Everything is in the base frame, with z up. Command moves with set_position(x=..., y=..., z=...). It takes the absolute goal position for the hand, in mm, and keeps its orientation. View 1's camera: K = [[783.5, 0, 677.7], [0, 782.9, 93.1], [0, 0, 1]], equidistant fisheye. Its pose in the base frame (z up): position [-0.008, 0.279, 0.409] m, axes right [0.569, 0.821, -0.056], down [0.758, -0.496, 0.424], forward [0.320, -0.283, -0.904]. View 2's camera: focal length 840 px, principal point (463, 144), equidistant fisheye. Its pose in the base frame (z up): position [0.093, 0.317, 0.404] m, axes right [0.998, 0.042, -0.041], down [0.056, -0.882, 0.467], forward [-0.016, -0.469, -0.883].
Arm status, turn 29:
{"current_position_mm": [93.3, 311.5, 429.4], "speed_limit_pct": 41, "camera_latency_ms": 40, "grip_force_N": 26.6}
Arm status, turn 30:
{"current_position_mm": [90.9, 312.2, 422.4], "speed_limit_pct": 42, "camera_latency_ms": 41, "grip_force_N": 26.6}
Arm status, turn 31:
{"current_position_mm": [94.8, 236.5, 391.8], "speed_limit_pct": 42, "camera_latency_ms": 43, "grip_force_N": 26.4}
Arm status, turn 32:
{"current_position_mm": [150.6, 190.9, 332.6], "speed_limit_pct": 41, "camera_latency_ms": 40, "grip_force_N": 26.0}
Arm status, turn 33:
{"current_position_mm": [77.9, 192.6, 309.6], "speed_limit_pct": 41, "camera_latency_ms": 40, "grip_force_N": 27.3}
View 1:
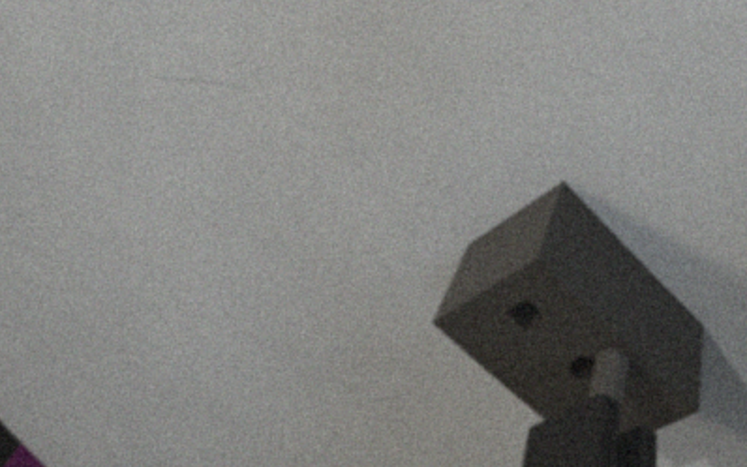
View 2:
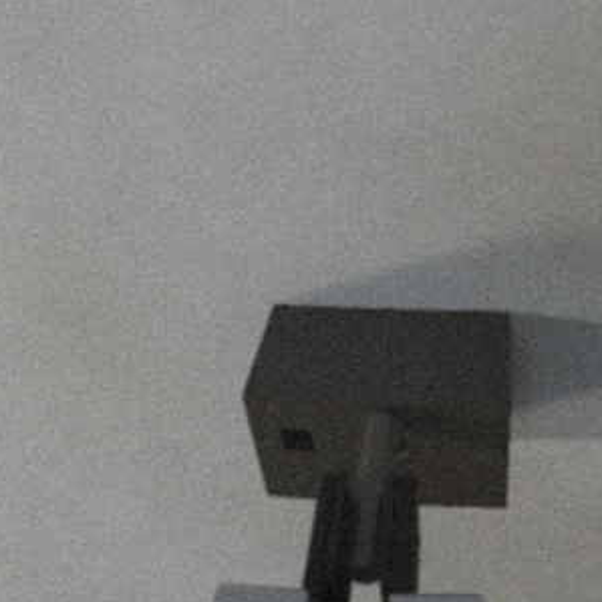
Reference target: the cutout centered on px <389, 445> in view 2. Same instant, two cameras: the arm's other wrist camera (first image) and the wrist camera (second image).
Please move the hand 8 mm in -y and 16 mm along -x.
set_position(x=61.9, y=184.6, z=309.6)
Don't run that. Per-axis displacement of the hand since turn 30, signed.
[-13.0, -119.6, -112.8]
